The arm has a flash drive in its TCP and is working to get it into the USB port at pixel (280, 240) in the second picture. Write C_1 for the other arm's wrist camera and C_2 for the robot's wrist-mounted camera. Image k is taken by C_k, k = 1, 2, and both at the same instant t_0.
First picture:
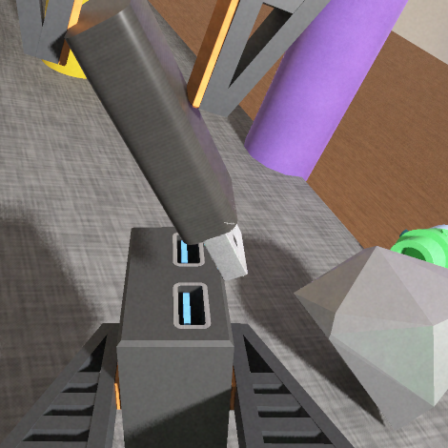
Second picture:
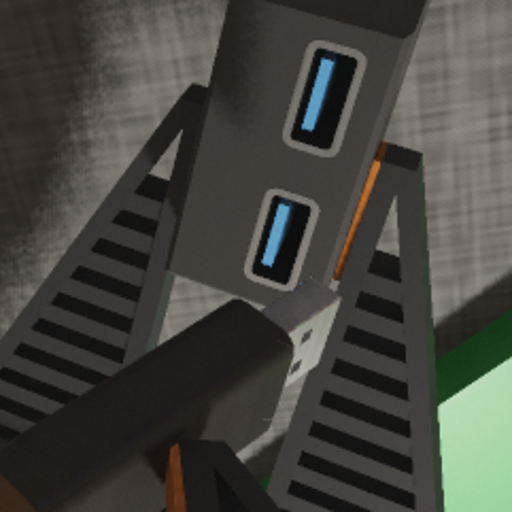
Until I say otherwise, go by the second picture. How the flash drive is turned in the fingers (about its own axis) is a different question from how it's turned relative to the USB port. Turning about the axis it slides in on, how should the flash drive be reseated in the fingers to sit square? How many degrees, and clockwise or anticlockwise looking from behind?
8 degrees anticlockwise
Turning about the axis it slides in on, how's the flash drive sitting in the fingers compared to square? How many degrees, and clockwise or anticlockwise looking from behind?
8 degrees clockwise
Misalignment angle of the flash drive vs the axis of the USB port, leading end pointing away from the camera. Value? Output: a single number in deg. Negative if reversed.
-9
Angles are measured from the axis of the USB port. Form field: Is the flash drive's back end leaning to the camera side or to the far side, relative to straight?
The back end leans 9° to the far side.
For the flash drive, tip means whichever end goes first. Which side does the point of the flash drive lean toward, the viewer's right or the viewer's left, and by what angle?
The viewer's right, 24°
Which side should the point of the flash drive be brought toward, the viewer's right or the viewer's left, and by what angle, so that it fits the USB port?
The viewer's left, 24°
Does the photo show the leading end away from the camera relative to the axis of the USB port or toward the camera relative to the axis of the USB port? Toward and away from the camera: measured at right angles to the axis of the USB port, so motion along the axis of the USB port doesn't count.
away
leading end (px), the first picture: [233, 256]
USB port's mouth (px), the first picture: [191, 304]
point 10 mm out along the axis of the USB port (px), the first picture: [191, 263]
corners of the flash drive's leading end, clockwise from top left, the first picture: [220, 240], [241, 232], [248, 275], [224, 282]
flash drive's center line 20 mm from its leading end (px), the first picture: [190, 175]
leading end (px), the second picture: [315, 320]
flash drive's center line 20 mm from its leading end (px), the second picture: [206, 396]
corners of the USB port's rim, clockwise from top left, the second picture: [273, 193], [312, 206], [287, 285], [250, 273]
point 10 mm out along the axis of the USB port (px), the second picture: [262, 278]
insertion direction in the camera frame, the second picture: [0.40, -0.46, 0.79]
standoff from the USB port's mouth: 1.26 cm
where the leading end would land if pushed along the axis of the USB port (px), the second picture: [334, 269]
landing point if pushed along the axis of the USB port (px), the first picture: [230, 309]
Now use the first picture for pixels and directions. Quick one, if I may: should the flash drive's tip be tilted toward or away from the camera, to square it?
Toward
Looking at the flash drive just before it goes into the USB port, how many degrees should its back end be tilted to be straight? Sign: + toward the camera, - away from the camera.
-10°
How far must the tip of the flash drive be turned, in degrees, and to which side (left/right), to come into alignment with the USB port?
24 degrees, left
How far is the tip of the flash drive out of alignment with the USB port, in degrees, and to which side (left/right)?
24 degrees, right
